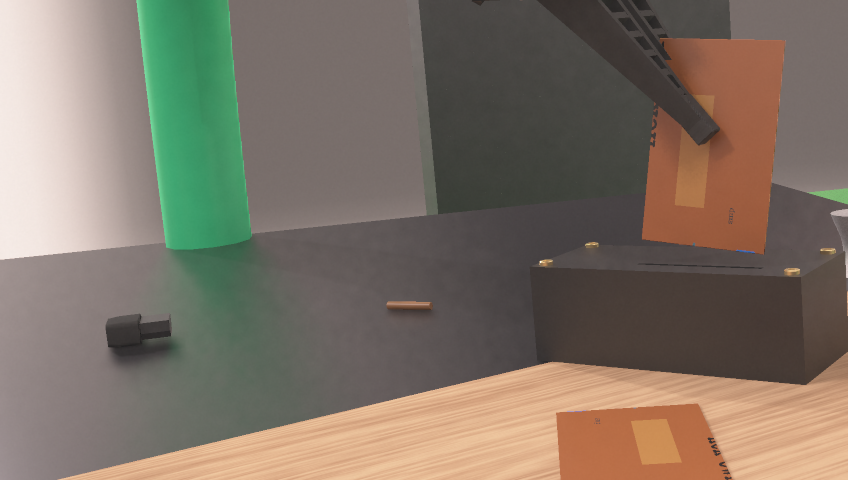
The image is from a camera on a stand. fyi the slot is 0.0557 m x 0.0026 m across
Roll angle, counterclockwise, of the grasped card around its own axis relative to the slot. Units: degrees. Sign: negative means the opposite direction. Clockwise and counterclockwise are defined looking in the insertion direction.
1
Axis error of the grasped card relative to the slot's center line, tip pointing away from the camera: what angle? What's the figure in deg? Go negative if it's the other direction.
-6
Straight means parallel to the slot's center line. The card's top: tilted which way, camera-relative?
Away from the camera.
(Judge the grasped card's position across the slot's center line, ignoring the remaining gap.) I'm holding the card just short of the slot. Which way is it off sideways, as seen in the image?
Right.
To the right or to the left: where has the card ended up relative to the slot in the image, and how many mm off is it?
To the right, 1.6 mm
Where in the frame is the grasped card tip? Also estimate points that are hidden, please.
[701, 246]
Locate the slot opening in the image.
[698, 265]
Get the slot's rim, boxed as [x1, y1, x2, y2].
[636, 263, 763, 268]
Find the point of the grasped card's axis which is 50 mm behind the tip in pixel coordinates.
[712, 126]
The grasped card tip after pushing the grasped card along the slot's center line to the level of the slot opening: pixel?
[702, 266]
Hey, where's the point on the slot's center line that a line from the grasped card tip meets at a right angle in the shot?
[697, 246]
